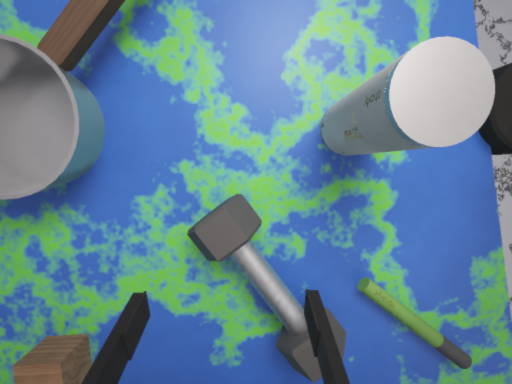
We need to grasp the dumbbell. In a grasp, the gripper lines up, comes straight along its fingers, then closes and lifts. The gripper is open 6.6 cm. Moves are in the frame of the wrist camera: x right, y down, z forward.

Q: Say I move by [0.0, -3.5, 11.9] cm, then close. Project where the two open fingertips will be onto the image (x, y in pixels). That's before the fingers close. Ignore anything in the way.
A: [203, 205] and [279, 205]

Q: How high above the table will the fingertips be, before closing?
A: 3.9 cm

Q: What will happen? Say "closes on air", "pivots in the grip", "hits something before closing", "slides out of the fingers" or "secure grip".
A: slides out of the fingers
